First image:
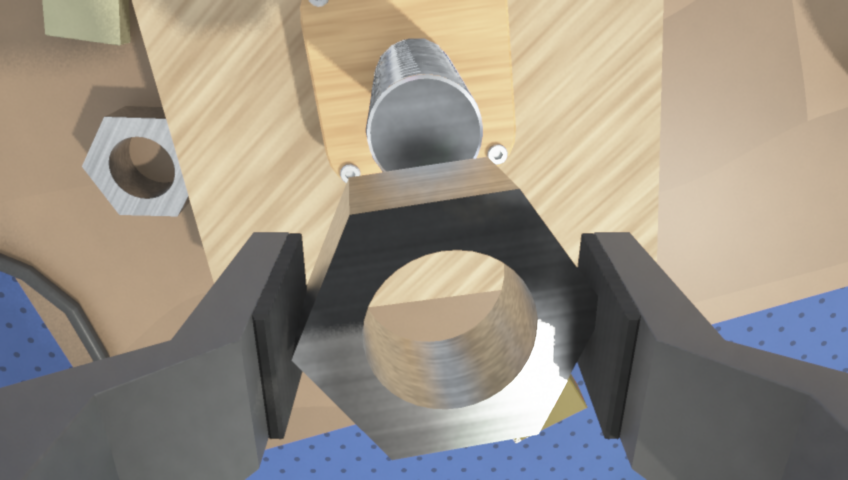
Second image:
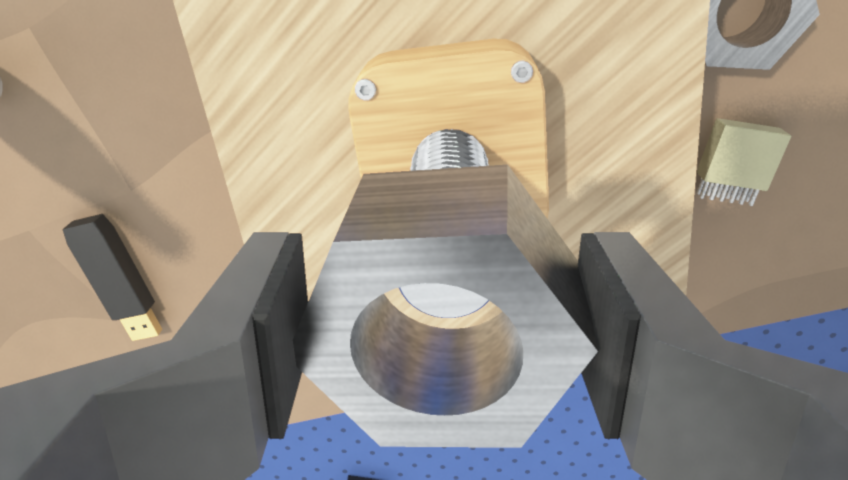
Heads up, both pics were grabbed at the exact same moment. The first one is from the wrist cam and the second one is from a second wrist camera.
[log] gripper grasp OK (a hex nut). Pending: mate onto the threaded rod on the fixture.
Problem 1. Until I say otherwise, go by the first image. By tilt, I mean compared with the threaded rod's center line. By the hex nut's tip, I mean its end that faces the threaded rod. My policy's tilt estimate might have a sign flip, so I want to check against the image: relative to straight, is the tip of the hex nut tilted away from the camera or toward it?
The tip is tilted away from the camera.

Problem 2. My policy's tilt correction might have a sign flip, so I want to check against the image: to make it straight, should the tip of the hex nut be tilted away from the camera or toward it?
The tip should be tilted toward the camera.

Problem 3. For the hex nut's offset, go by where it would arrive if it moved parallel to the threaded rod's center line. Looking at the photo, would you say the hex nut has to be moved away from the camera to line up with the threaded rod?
No

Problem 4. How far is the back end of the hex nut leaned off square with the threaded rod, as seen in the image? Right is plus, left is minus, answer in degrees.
5°

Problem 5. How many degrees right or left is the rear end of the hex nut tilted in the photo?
5° right.
